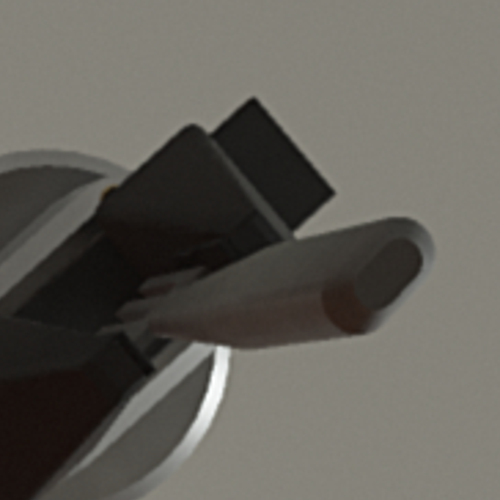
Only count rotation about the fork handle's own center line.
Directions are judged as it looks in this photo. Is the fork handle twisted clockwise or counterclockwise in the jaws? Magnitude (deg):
Counterclockwise, 4°
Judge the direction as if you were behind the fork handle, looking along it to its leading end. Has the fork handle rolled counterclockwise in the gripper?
No
